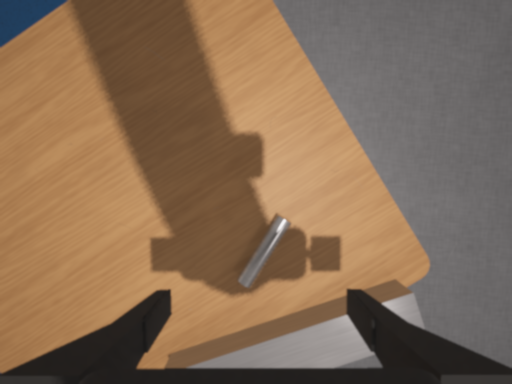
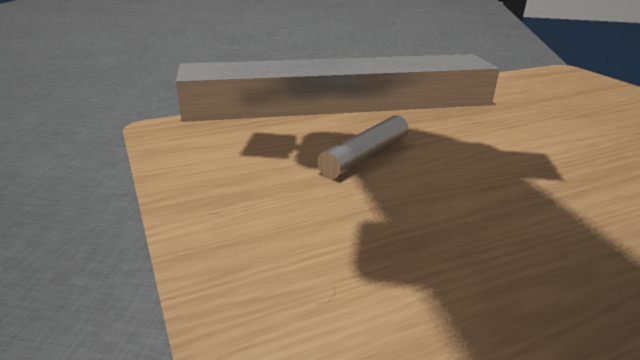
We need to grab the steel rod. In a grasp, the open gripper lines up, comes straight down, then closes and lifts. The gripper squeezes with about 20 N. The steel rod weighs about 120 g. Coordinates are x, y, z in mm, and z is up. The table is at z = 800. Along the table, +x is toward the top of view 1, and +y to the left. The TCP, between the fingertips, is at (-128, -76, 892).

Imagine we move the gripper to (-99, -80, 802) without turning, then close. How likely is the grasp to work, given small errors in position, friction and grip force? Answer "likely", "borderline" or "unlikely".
likely
